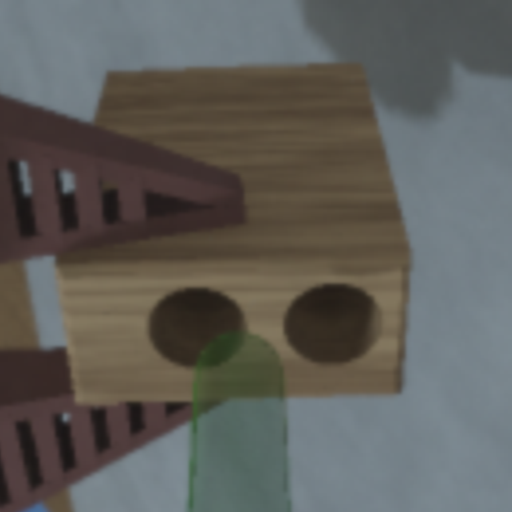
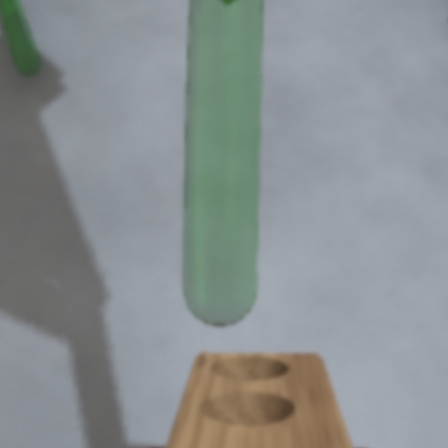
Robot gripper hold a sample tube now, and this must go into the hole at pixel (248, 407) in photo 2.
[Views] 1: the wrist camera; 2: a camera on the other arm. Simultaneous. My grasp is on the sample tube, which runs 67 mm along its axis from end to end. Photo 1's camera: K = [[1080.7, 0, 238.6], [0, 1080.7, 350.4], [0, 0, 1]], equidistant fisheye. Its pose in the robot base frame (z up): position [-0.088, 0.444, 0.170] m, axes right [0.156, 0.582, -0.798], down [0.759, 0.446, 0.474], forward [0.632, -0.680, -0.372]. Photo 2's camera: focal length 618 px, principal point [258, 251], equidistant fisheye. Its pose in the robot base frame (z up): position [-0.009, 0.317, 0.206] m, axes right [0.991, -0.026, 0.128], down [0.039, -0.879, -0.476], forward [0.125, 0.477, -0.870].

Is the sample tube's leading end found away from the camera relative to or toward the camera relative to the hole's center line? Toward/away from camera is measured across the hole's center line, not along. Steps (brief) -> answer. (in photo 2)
Photo 2: tip at [219, 324], hole at [248, 407]
Photo 1: tip at [239, 349], hole at [197, 329]
Let g be the gap along the axis, d the offset away from photo 2's camera, and s the offset to the right in photo 2
s ≈ -4.1 mm
In photo 2 it looks 12.3 mm out along the axis: 0.93 g + 0.37 d + 0.01 s = 12.3
In photo 1 it looks 5.4 mm across the axis (right is positive): 0.99 d + 0.14 s = 5.4
Solving: g = 10.9 mm, d = 6.0 mm
Final answer: Away
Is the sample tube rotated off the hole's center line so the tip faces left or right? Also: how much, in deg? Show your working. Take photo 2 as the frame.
Tip at [219, 324]
30 mm back along its center line: [223, 121]
If it were straight, that would be at [219, 121]
The difference has a component of 3.3 px right
At about 6.88 px/mm, that's 3.3 / 6.88 = 0.5 mm
Its back end leans asin(0.5 / 30) = 1° that way, so its tip points left
Final answer: Left, 1°
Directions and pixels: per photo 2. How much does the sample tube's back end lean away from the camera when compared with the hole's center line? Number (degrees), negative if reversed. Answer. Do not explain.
0
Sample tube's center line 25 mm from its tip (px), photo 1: [239, 491]
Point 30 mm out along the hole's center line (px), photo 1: [189, 481]
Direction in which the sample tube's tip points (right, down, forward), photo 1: [0.00, -0.61, 0.79]
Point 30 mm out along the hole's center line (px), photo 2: [248, 197]
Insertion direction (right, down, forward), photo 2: [-0.01, 0.99, 0.13]
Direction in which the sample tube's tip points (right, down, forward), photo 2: [-0.02, 0.99, 0.13]
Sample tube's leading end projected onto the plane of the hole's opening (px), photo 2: [220, 392]
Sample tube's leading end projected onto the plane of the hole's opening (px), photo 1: [239, 301]
